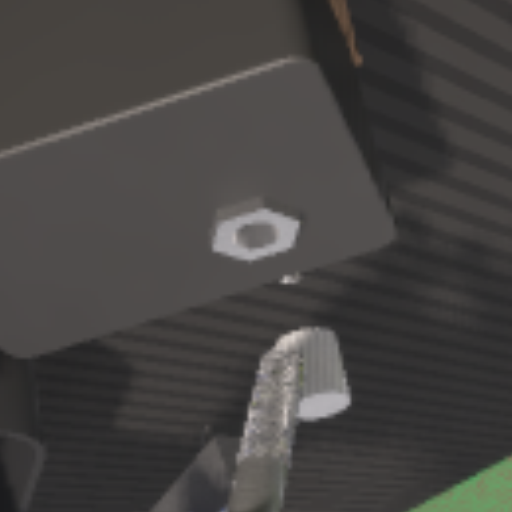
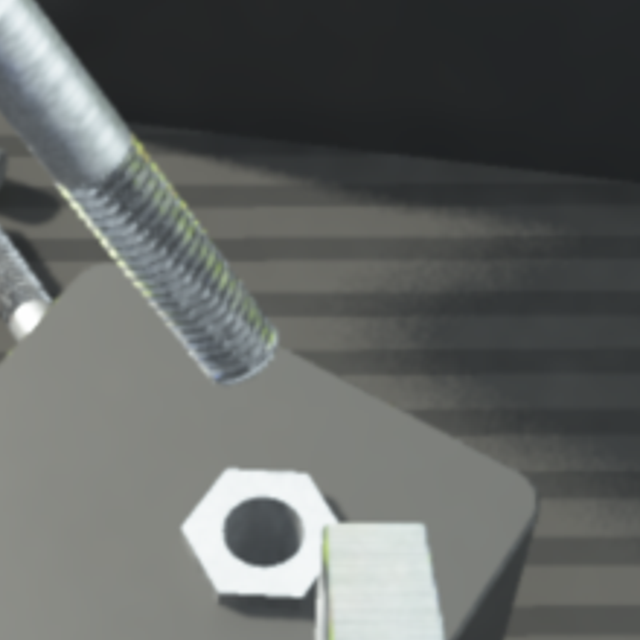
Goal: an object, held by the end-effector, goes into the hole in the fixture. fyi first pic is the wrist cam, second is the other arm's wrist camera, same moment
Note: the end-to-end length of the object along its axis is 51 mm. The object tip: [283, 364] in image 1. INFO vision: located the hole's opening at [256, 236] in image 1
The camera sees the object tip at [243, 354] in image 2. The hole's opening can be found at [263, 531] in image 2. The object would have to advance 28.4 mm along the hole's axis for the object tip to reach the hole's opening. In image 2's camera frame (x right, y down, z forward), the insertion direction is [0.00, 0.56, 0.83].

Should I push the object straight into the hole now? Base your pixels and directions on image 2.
Not yet. Tilt the object's back end 30° to the right and 10° nearer to the camera, pivoting on its tip. Shift the object 2.6 mm to the right and 2.6 mm nearer to the camera. Then guide it straight in.
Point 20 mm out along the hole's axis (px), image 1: [276, 331]
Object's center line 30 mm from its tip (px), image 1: [258, 485]
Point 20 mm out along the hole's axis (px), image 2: [267, 427]
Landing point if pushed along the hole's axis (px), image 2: [240, 509]
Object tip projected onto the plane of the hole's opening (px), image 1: [254, 225]
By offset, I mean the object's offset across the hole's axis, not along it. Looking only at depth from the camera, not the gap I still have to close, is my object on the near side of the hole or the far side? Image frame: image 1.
It's on the near side.
